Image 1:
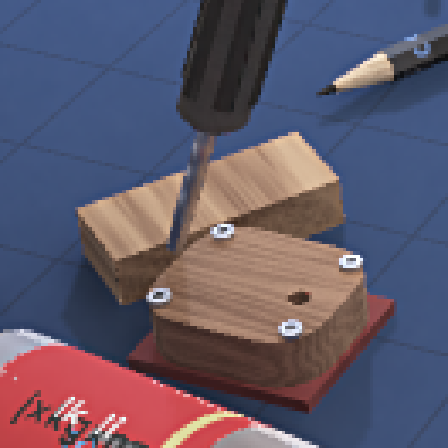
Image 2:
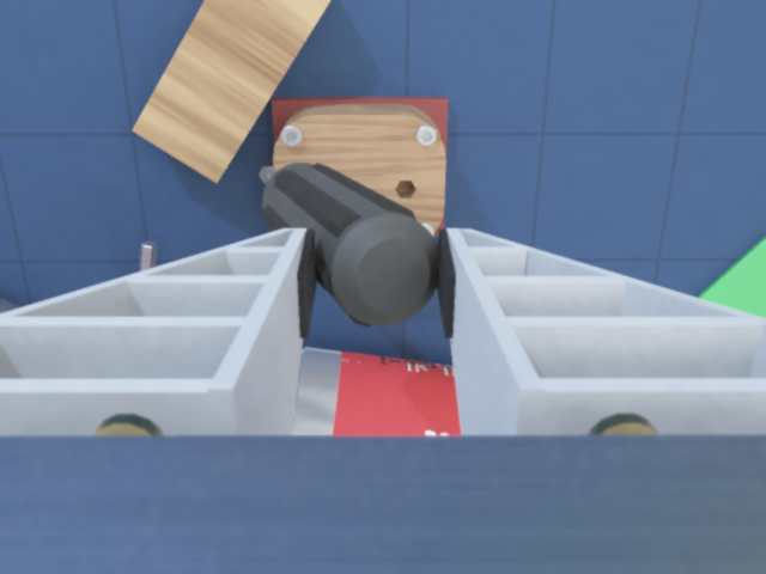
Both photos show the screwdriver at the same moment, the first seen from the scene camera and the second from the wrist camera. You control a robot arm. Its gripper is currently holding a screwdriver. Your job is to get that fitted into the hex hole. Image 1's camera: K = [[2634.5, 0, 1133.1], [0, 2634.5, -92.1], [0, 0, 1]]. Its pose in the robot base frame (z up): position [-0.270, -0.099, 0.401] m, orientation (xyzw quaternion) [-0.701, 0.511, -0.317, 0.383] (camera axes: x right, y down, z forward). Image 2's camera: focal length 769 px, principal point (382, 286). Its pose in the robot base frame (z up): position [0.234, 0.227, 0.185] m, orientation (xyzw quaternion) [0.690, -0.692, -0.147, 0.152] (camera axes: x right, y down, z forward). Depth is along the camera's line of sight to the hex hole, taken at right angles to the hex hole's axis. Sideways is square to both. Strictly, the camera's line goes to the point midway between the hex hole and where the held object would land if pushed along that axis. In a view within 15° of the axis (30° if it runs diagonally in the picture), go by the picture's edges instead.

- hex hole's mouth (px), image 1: (299, 297)
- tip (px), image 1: (174, 247)
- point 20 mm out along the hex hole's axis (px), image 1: (290, 233)
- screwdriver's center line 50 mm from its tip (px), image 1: (219, 90)
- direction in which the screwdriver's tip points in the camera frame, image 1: [-0.37, 0.82, 0.43]
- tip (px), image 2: (267, 174)
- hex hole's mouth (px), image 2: (405, 189)
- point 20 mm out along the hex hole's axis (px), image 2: (408, 213)
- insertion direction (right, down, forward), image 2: [-0.01, -0.41, 0.91]
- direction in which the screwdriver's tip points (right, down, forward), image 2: [-0.31, -0.27, 0.91]
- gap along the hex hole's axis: 2 mm
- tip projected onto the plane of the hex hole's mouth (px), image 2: (268, 172)
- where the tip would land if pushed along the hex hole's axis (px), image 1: (175, 253)
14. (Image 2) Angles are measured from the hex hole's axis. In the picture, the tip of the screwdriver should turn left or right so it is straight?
right
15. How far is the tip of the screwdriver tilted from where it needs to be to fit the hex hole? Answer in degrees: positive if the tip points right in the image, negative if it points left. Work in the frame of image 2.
-16°
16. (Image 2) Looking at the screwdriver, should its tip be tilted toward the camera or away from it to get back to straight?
toward
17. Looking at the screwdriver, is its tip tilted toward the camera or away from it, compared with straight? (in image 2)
away
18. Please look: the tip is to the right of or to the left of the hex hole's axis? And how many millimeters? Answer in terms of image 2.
left, 38 mm
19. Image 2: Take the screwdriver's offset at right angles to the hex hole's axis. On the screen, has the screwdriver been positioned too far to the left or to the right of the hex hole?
It has been positioned too far to the left.
